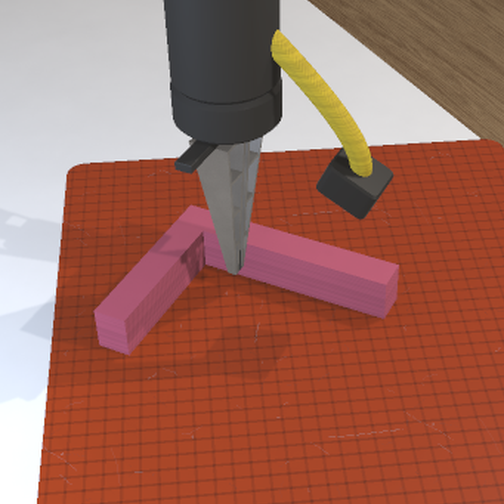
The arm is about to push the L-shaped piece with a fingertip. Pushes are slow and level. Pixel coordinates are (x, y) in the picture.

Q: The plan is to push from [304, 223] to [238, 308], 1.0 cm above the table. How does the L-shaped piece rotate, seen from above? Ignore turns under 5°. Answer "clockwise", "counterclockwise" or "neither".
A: clockwise
